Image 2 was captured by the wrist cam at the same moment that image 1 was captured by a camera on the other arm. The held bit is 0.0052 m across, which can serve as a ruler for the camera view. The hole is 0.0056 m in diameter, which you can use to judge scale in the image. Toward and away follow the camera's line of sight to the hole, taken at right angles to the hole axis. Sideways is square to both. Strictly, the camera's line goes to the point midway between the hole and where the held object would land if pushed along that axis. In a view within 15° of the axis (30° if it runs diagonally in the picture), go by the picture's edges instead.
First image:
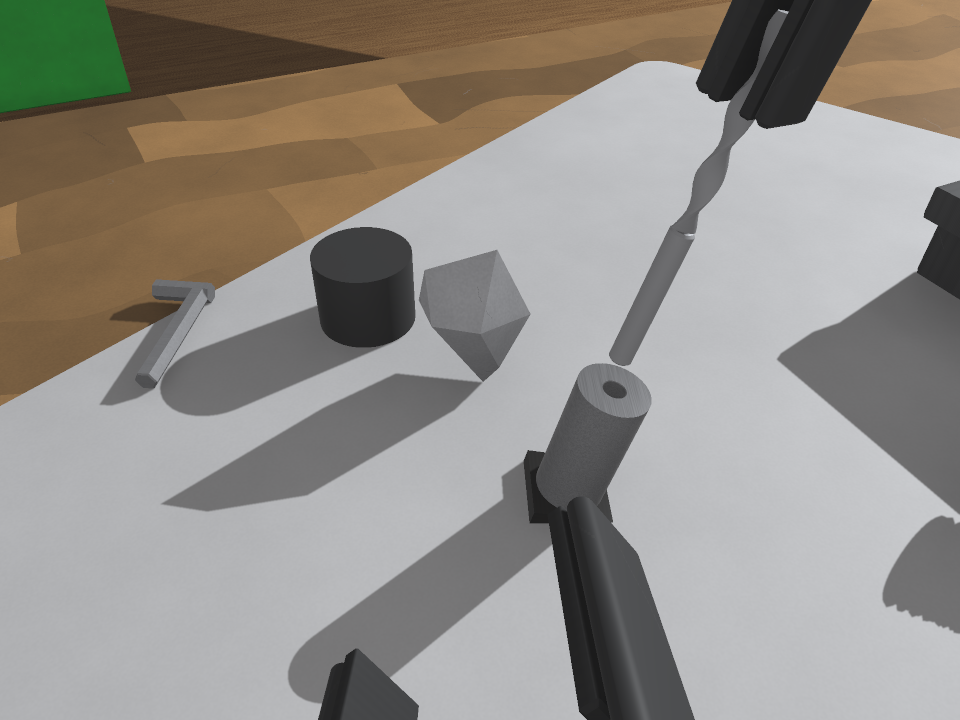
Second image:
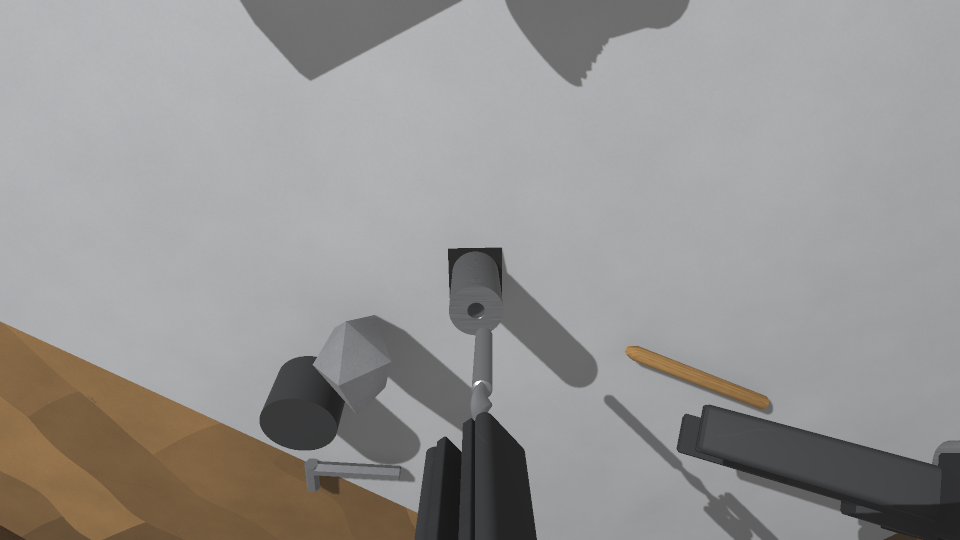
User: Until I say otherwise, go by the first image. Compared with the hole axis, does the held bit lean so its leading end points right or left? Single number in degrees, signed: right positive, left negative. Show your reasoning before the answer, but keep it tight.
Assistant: Leading end at (619, 359)
50 mm back along its center line: (723, 148)
If it were straight, that would be at (716, 150)
The difference has a component of 5.7 px right
At about 5.73 px/mm, that's 5.7 / 5.73 = 1.0 mm
Its tail end leans asin(1.0 / 50) = 1° that way, so its leading end points left
Final answer: -1
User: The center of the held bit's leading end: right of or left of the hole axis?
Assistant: Left
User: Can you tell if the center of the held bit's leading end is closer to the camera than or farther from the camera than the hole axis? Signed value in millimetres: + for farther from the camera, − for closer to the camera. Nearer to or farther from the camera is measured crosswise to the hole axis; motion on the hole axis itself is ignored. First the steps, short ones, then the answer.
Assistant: The first image: leading end at (619, 359), hole at (614, 389)
The second image: leading end at (483, 334), hole at (476, 310)
Let g be the gap along the axis, d the offset away from the first image's camera, and s the offset to the right in the first image
s ≈ -1.9 mm
In the first image it looks 6.4 mm out along the axis: 0.79 g + 0.62 d = 6.4
In the second image it looks 2.2 mm across the axis (right is positive): -0.9 d + 0.44 s = 2.2
Solving: g = 10.7 mm, d = -3.4 mm
Final answer: -3.4
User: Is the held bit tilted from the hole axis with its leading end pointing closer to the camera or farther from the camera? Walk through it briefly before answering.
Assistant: Leading end at (619, 359)
50 mm back along its center line: (723, 148)
If it were straight, that would be at (716, 150)
The difference has a component of 5.2 px farther from the camera
At about 1.99 px/mm, that's 5.2 / 1.99 = 2.6 mm
Its tail end leans asin(2.6 / 50) = 3° that way, so its leading end points closer to the camera
Final answer: Closer
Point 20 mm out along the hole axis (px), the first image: (646, 322)
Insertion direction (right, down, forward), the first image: [-0.22, 0.74, 0.64]
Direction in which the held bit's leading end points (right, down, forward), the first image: [-0.26, 0.76, 0.60]
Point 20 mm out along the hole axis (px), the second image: (476, 339)
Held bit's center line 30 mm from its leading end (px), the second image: (482, 384)
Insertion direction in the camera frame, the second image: [-0.01, -0.36, 0.93]
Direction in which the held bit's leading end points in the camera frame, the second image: [0.03, -0.32, 0.95]
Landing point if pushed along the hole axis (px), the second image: (483, 319)
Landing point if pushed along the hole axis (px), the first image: (603, 394)
